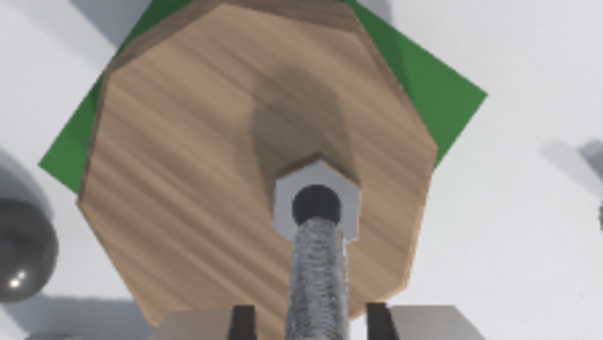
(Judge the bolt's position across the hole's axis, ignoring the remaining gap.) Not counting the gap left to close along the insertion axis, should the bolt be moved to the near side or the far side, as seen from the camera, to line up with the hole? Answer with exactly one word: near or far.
far
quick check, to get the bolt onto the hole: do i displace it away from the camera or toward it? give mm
away from the camera, 2 mm
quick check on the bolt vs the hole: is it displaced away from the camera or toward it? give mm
toward the camera, 2 mm
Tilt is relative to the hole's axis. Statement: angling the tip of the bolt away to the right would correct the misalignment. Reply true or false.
false
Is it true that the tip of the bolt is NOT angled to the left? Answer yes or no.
yes
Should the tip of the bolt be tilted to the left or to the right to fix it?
The tip should be tilted to the left.
